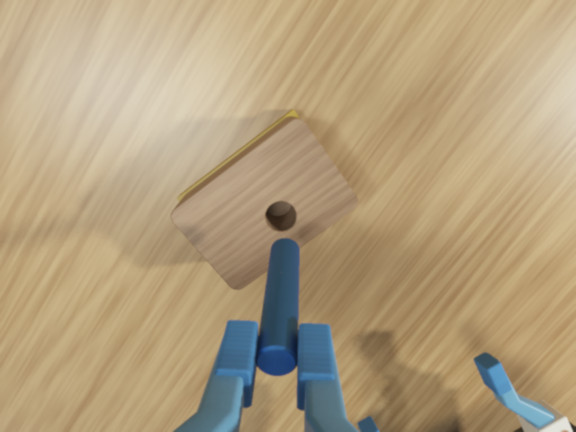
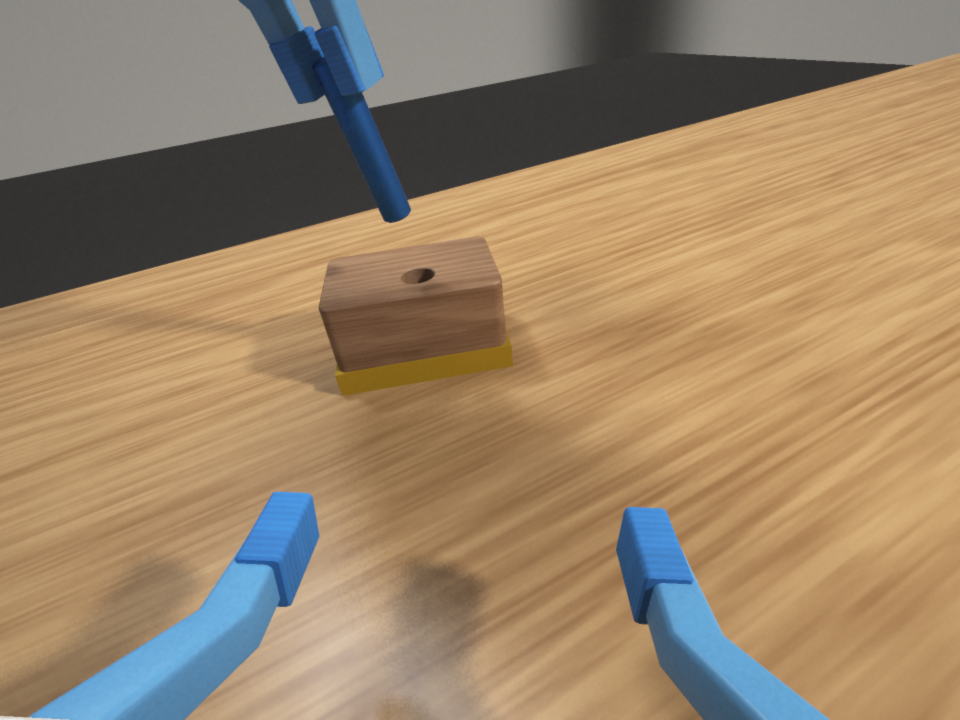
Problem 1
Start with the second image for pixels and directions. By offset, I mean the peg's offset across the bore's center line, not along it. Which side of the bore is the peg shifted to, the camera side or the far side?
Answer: The camera side, 4.0 mm.
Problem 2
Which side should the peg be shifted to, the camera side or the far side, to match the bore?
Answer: The far side, 4.0 mm.
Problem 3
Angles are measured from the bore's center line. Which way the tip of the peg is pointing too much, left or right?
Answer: It points too much to the right.
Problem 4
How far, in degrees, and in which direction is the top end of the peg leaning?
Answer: 12.1° to the left
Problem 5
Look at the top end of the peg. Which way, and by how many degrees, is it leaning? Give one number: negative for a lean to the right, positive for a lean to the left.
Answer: +12.1°
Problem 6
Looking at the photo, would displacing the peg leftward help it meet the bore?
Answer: No
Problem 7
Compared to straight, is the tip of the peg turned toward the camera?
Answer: No
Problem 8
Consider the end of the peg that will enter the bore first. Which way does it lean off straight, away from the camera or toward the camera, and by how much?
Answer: Away from the camera, 5.0°
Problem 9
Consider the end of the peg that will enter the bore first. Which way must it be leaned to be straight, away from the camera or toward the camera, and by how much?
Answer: Toward the camera, 5.0°
